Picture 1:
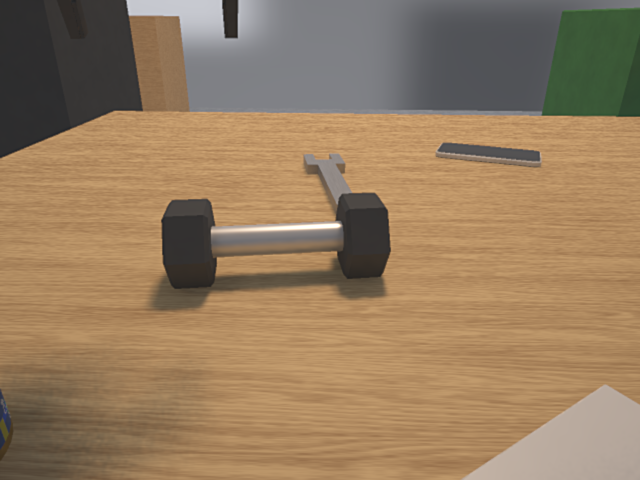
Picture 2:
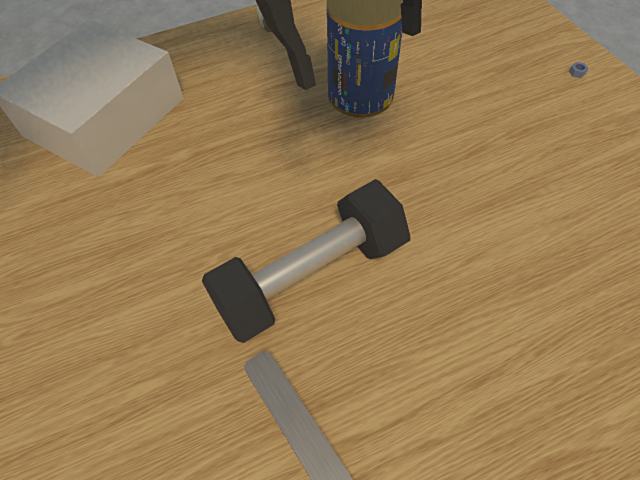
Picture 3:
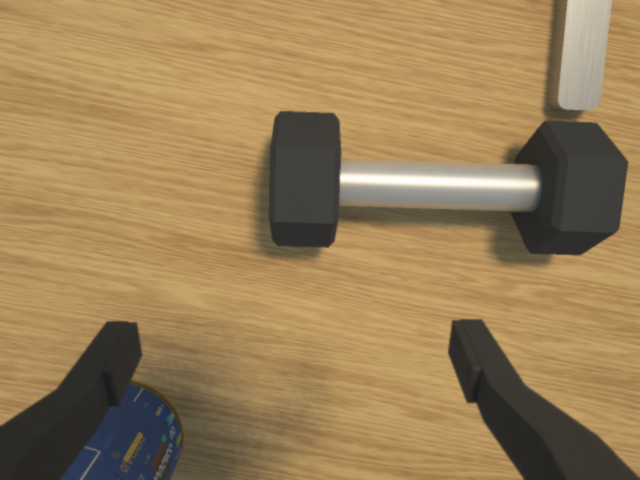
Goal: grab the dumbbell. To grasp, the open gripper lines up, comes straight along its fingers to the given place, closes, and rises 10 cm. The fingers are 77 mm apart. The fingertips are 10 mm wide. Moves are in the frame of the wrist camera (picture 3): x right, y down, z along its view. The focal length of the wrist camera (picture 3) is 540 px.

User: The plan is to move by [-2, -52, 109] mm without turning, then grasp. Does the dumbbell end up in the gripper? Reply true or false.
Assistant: false

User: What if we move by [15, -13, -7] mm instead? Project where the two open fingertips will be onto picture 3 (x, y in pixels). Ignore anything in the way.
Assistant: [194, 286] and [518, 285]

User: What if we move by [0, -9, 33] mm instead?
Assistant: [175, 290] and [424, 288]

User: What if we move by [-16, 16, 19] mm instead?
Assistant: [107, 383] and [377, 380]

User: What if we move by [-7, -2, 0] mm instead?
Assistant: [114, 330] and [423, 328]

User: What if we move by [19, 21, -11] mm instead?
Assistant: [205, 440] and [541, 436]

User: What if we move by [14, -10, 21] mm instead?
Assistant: [214, 290] and [480, 289]

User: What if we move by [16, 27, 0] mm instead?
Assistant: [203, 446] and [511, 443]
